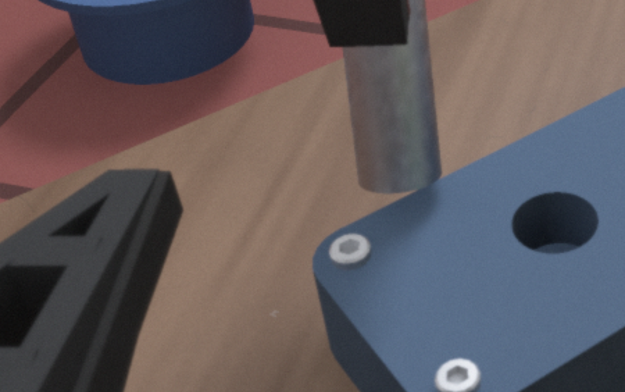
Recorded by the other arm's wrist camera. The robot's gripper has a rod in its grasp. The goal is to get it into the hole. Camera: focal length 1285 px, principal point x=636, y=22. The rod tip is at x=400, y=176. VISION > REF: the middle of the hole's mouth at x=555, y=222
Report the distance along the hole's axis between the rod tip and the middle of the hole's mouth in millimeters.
3.0 mm

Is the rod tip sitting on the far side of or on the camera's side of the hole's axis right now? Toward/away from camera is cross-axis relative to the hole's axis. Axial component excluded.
far side

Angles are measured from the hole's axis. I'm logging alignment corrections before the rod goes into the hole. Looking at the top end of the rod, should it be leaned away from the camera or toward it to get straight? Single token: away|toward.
toward

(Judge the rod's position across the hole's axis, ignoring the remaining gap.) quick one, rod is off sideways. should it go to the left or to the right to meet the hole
to the right

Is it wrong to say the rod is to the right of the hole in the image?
Yes

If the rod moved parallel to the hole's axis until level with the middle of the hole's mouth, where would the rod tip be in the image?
x=402, y=192

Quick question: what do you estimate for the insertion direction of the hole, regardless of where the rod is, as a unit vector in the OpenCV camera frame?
[0.01, 0.81, 0.58]

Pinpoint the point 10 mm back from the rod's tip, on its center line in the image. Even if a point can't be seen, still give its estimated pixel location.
x=393, y=109
